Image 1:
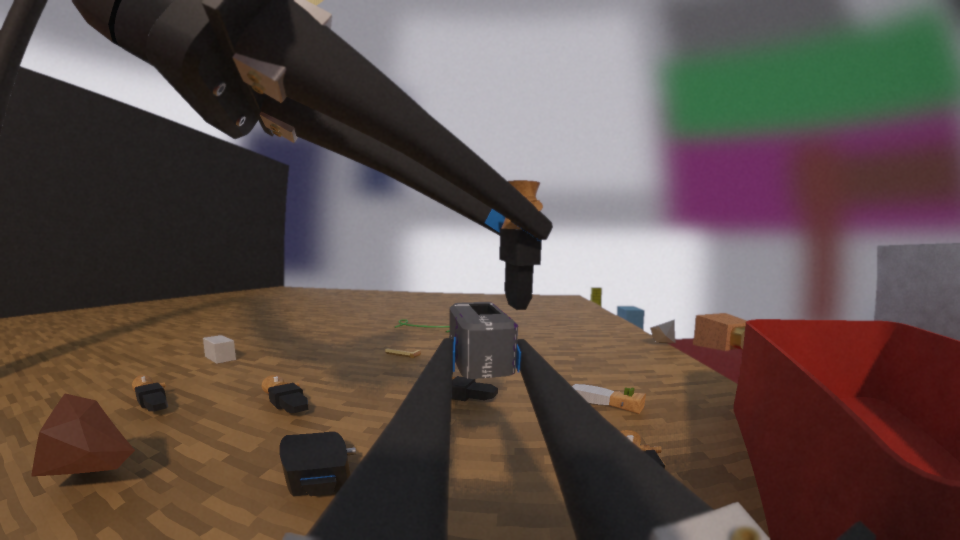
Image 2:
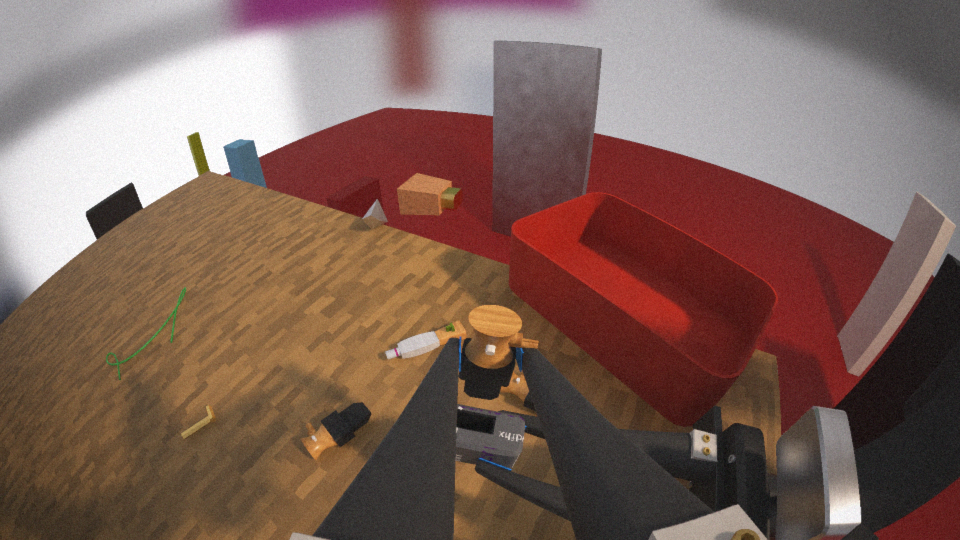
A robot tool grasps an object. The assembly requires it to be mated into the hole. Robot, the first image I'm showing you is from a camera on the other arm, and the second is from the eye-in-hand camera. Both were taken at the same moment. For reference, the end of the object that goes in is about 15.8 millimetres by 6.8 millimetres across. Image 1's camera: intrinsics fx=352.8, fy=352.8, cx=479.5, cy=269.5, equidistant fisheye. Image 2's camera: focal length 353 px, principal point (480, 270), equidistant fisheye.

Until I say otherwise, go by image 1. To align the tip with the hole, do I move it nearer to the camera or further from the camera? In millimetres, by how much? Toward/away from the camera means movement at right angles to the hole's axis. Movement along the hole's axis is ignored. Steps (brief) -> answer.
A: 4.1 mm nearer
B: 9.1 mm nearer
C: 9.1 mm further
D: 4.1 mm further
Image 1: tip at (517, 307), hole at (484, 308)
Image 2: tip at (480, 394), hole at (474, 421)
Let g be the gap along the axis, d the offset away from image 1's camera, and s the offset to the right in image 1
s ≈ 14.0 mm
In image 1 it looks 1.0 mm out along the axis: 0.97 g + 0.24 d - 0.01 s = 1.0
In image 2 it looks 0.4 mm across the axis (right is positive): -0.95 d + 0.31 s = 0.4
Solving: g = 0.1 mm, d = 4.1 mm
Answer: A
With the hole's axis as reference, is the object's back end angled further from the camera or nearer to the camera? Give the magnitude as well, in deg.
0°
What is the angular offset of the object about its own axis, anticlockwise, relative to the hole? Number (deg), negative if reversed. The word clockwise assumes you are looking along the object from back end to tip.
2
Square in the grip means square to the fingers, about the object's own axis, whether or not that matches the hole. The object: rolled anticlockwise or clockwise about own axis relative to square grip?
Clockwise
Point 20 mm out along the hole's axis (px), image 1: (485, 261)
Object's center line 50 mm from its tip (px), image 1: (521, 189)
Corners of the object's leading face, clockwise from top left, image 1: (508, 304), (517, 304), (526, 309), (516, 310)
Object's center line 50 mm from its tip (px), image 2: (494, 325)
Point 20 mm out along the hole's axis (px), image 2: (478, 400)
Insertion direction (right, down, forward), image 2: [-0.10, 0.77, 0.63]
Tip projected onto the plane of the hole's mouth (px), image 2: (480, 394)
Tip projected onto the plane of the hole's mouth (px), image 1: (516, 307)
